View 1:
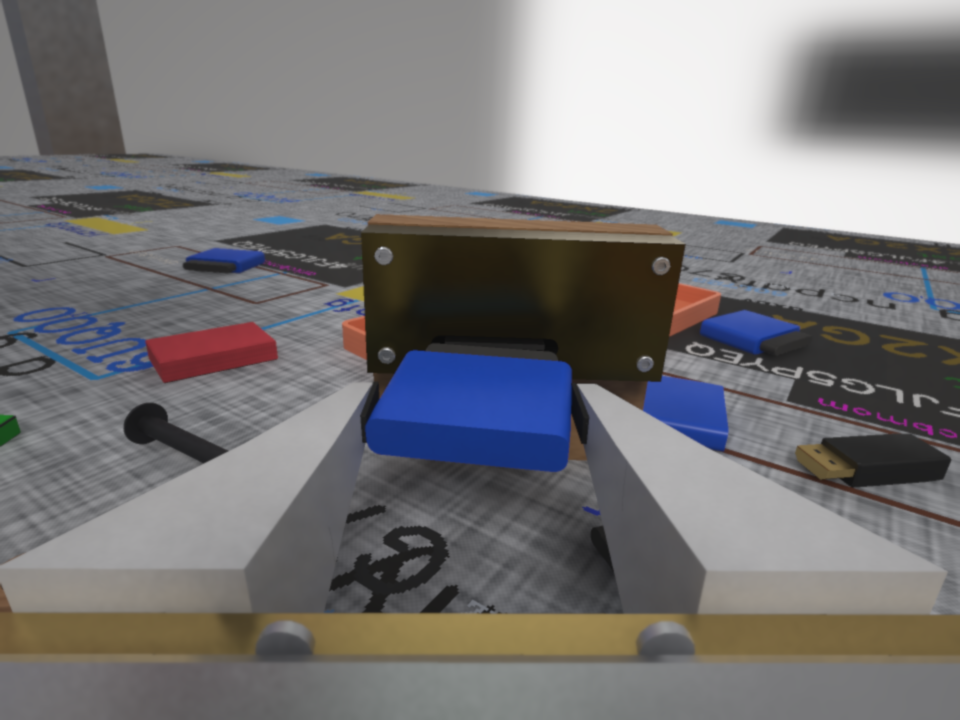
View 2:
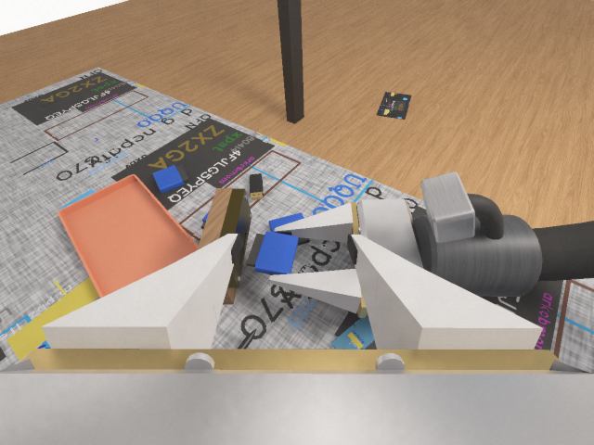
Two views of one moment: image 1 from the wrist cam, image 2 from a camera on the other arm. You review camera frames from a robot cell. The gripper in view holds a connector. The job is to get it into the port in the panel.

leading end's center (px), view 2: (252, 248)

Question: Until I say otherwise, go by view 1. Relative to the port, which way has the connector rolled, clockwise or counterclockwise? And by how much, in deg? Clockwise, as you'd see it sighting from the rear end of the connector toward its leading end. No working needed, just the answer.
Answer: 1.5 degrees counterclockwise

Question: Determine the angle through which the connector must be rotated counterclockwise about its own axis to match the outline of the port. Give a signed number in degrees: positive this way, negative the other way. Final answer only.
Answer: -1.5
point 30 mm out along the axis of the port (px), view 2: (276, 248)
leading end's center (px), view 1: (491, 356)
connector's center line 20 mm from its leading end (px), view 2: (274, 253)

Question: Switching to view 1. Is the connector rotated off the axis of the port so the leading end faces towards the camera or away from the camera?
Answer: towards
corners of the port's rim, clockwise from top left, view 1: (432, 335), (558, 339), (556, 359), (431, 355)

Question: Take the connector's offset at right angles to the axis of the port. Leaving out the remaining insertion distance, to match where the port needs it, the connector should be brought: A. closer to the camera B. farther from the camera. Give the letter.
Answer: B

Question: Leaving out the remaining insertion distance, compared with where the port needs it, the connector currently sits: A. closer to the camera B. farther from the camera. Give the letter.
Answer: A
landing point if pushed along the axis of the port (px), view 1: (490, 344)
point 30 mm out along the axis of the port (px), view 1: (499, 398)

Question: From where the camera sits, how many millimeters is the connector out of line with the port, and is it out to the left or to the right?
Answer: 1 mm, to the left

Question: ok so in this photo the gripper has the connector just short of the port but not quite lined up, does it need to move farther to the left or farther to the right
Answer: farther to the right

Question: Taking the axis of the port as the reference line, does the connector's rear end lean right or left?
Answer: left

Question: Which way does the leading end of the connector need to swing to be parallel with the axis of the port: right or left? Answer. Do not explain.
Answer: left
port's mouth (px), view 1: (494, 347)
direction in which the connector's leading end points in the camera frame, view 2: [-0.98, -0.17, 0.09]
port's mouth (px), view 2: (243, 248)
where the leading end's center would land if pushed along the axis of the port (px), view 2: (242, 248)
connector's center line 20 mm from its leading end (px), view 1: (479, 397)

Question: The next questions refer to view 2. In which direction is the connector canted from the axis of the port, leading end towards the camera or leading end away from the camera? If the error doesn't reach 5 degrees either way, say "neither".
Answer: neither
